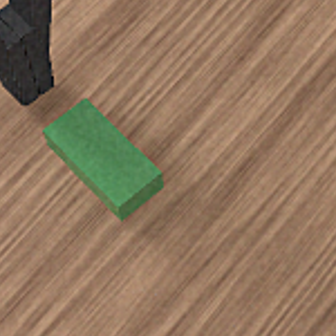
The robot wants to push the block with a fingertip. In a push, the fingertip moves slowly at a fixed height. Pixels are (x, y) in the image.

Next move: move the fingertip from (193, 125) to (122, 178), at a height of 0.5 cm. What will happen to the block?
It slides, and turns clockwise by about 35° (seen from above).
